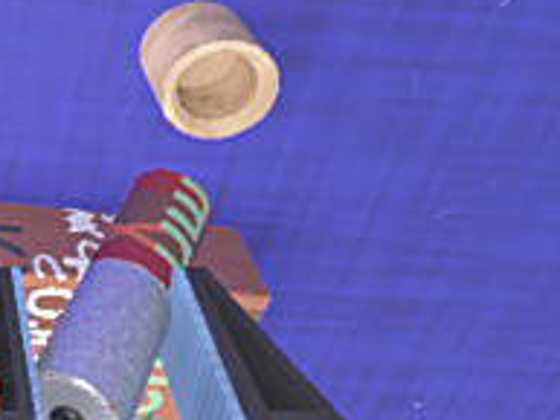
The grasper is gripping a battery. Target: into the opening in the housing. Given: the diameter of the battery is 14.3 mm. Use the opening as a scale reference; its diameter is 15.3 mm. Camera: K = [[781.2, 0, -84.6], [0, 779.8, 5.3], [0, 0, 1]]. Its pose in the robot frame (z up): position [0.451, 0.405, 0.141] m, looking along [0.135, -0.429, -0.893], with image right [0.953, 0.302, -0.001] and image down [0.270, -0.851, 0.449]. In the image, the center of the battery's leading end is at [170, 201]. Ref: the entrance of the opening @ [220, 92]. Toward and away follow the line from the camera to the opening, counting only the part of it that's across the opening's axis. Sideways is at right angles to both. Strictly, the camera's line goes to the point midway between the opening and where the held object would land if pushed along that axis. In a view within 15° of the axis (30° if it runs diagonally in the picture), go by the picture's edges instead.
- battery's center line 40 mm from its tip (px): [95, 363]
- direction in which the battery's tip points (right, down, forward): [0.51, -0.37, 0.77]
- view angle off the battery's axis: 38.4°
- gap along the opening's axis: 14.7 mm
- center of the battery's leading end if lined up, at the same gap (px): [250, 139]
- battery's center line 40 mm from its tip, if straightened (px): [257, 403]
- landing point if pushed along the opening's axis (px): [148, 151]
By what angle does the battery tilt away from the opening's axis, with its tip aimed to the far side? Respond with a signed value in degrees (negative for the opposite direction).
+17.7
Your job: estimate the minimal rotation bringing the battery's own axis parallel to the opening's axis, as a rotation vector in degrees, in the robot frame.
[-8, 30, 0]
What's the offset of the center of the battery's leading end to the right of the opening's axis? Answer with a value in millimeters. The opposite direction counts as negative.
-17.1
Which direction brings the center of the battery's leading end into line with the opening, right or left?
right
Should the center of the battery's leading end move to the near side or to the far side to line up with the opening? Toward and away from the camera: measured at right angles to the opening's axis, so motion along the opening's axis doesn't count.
near side
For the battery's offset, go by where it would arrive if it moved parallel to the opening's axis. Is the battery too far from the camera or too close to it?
Too far from the camera, by 6.0 mm.
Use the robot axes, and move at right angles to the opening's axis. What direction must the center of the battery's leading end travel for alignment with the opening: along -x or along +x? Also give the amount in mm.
+x, 7.0 mm
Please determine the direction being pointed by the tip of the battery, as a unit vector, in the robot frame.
[0.49, 0.14, -0.86]
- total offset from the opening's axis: 18.1 mm
